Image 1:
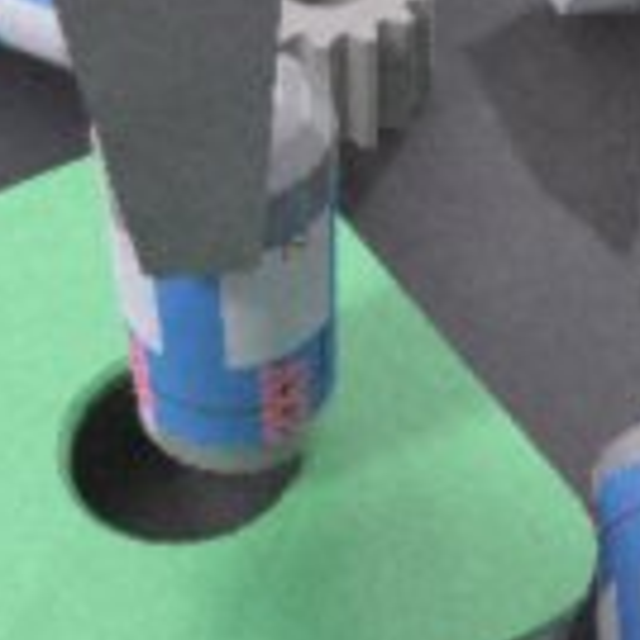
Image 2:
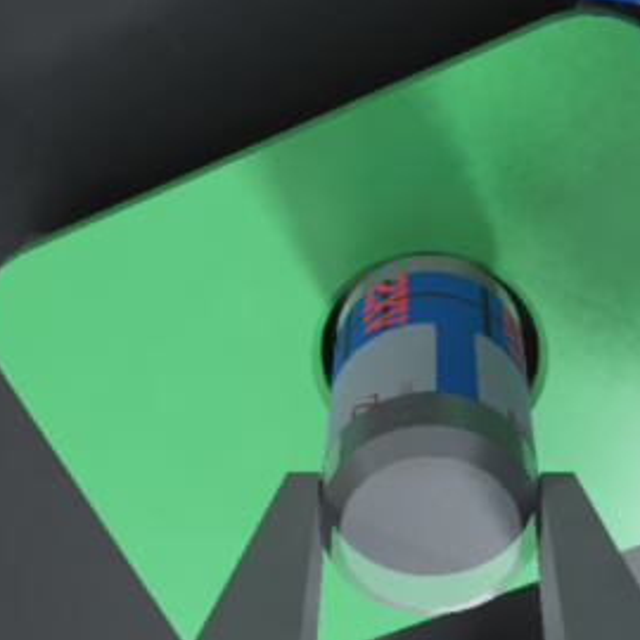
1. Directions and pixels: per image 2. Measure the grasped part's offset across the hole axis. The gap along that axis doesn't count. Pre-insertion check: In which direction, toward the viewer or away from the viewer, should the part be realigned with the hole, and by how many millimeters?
Away from the viewer, 6.2 mm
